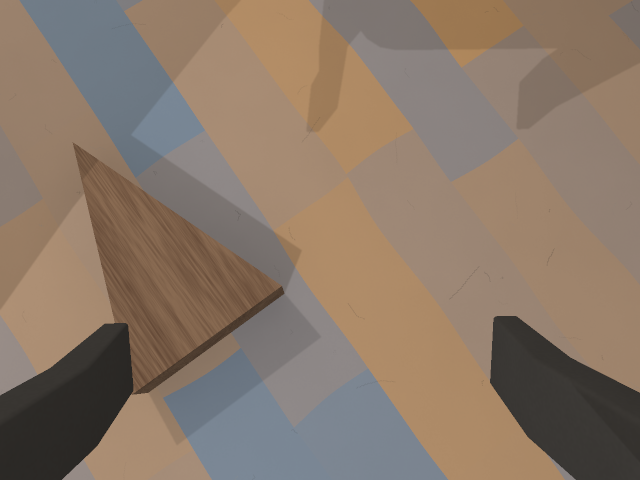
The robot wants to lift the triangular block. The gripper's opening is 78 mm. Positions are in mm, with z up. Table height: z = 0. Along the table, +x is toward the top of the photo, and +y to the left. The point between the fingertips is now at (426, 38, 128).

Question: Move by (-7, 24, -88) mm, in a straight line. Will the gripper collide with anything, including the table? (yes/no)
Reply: no
